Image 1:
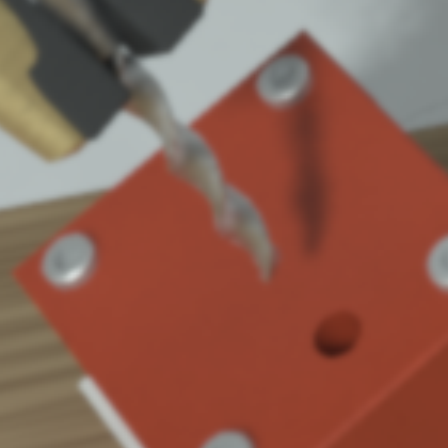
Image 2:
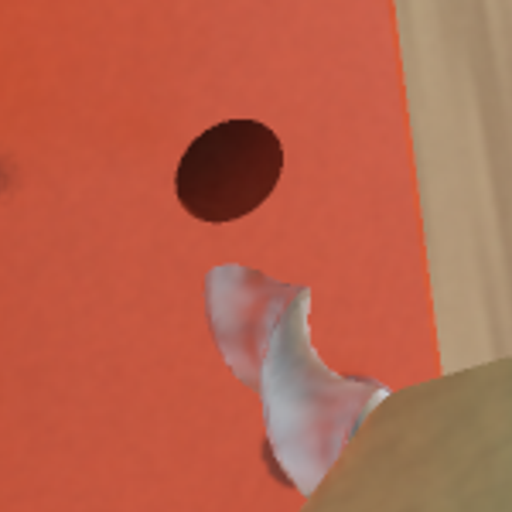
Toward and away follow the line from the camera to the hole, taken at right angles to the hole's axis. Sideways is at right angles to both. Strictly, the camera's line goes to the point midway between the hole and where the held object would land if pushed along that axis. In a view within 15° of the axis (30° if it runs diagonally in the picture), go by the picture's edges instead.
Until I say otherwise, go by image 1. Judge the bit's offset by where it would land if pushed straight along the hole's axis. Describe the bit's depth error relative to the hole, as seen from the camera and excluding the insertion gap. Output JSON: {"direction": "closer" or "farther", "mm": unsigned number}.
{"direction": "farther", "mm": 2.0}

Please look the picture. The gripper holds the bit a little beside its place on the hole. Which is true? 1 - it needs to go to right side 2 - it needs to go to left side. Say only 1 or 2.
1

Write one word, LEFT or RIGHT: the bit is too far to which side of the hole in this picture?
LEFT

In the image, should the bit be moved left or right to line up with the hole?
Right
